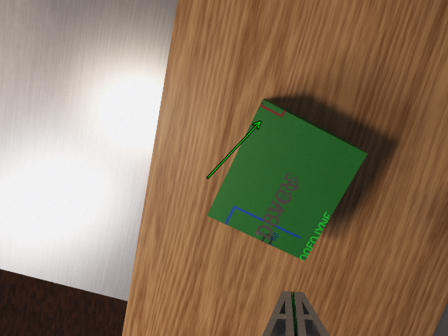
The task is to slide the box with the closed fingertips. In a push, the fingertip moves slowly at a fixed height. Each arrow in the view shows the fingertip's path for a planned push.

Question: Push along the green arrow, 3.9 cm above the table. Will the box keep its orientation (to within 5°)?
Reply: No.
